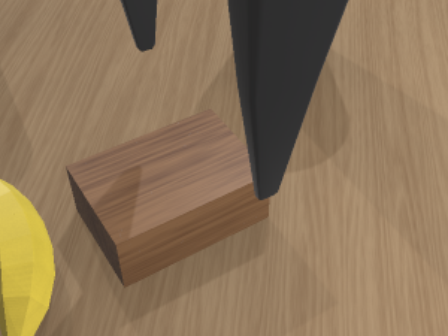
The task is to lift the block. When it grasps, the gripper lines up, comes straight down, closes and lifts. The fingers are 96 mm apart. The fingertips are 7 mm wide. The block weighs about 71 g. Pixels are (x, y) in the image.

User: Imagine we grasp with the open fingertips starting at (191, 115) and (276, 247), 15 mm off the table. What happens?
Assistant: It's held firmly, and lifts cleanly.
